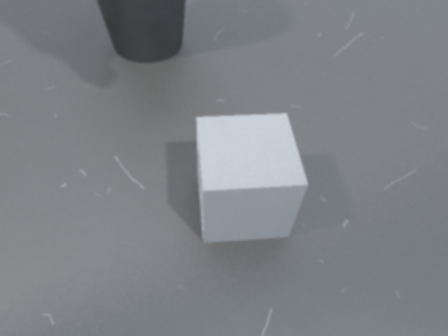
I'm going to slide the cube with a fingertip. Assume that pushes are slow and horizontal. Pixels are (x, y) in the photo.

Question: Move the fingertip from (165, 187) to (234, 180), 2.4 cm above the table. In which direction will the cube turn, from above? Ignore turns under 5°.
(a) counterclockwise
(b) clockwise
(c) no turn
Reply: c
